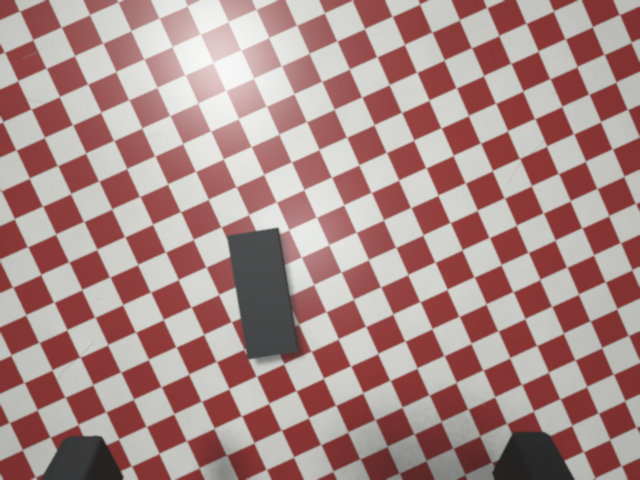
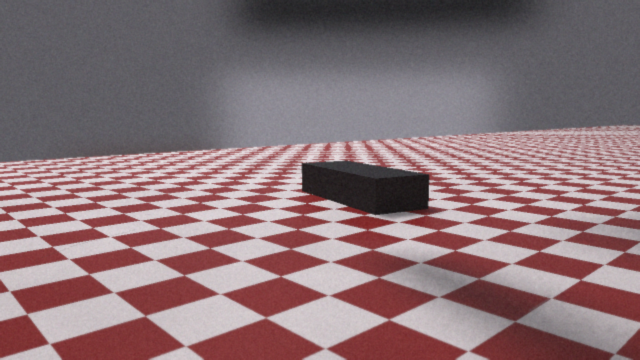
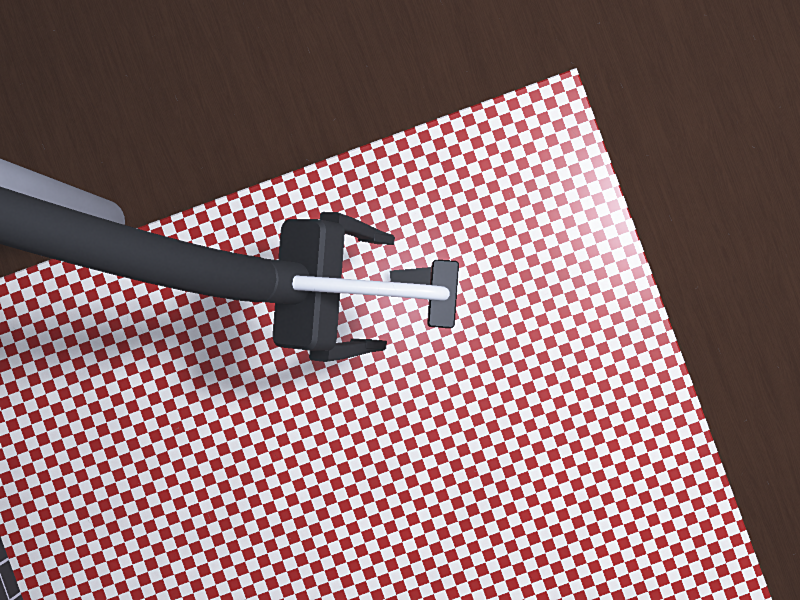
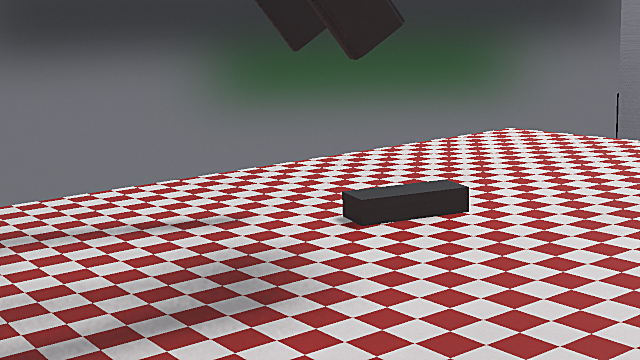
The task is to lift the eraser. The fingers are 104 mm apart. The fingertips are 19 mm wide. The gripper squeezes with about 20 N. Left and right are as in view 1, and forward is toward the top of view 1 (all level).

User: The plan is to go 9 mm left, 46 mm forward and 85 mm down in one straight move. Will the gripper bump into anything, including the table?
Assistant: Yes
